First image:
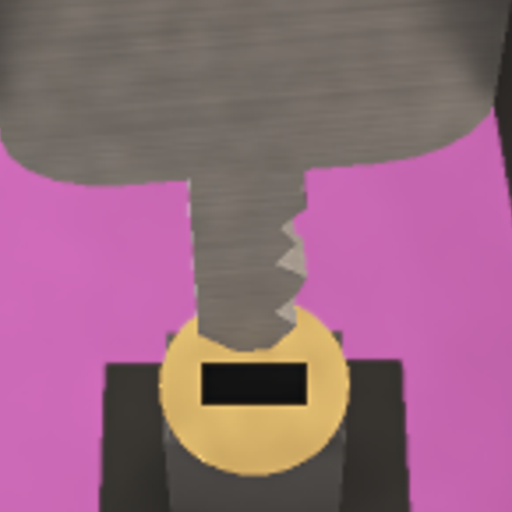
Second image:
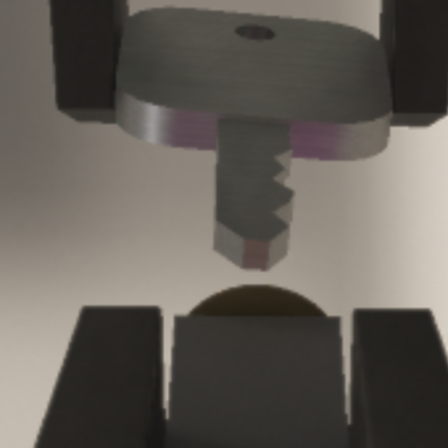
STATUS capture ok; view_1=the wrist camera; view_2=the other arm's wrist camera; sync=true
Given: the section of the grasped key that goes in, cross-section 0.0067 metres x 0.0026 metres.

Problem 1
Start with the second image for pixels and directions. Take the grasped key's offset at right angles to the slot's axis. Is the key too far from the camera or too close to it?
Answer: Too close to the camera, by 1.6 mm.
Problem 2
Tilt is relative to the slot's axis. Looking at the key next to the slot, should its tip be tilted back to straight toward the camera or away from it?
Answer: Its tip should be tilted back away from the camera.
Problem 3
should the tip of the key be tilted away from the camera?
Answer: yes
